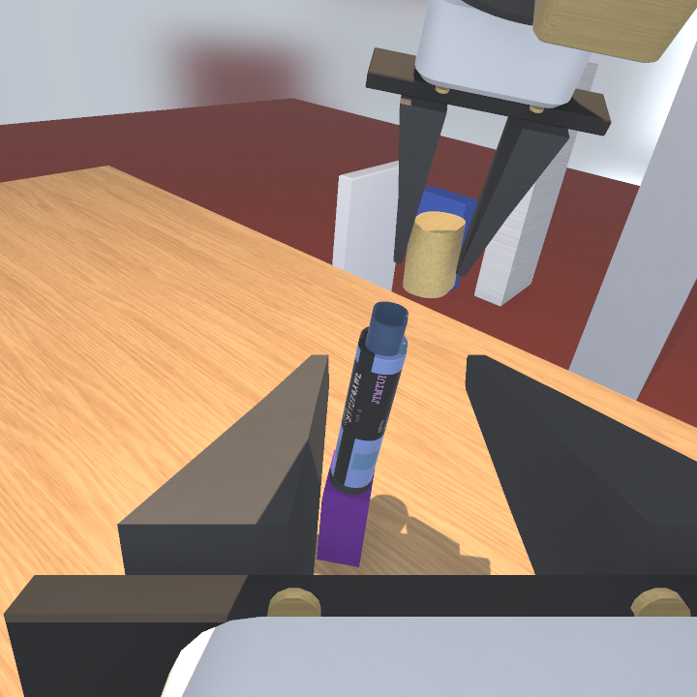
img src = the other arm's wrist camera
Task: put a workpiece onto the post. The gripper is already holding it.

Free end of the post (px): [390, 314]
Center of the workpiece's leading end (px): [428, 285]
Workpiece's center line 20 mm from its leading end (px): [434, 248]
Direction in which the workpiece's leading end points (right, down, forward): [-0.06, 0.84, 0.54]
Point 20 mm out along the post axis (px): [398, 279]
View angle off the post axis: 60°
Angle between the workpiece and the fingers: 20°
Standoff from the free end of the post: 12.7 mm
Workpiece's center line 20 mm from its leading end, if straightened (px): [438, 249]

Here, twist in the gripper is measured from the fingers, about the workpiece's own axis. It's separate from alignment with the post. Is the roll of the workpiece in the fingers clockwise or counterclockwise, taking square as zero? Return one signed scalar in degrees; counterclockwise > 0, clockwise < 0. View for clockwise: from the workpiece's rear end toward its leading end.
-25

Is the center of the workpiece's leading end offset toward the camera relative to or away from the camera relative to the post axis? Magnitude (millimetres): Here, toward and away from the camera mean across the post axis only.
16.9 mm away

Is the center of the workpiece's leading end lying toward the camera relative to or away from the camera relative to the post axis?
Away

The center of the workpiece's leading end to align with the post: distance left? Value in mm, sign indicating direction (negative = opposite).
15.0

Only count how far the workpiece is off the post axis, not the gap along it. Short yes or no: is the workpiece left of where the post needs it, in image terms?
No

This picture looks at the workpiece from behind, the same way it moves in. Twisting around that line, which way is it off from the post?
Clockwise.

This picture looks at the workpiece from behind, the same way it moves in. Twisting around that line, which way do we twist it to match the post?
Counterclockwise.

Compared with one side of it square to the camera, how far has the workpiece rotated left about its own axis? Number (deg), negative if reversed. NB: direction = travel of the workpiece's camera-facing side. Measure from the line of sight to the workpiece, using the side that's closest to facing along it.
20
